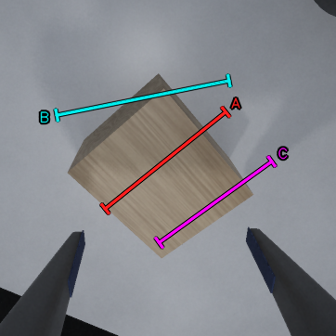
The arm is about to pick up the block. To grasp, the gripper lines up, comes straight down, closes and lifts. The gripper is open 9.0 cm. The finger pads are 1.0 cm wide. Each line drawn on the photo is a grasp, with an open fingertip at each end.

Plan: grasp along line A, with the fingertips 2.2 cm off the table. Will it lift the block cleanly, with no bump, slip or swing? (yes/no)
yes
